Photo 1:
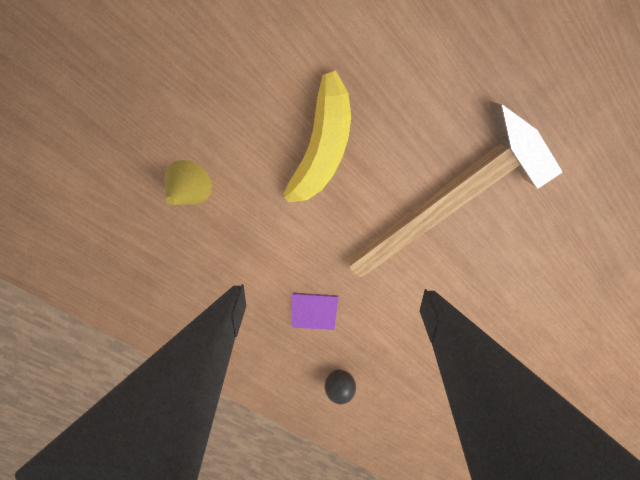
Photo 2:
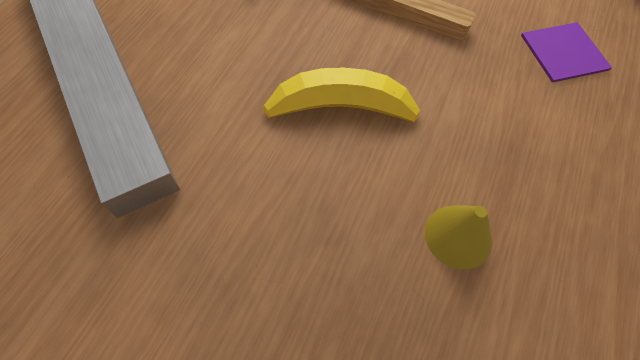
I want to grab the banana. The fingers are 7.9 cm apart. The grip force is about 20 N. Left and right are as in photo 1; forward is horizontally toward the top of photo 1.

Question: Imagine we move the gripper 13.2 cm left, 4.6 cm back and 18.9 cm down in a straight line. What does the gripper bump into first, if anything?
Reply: The table
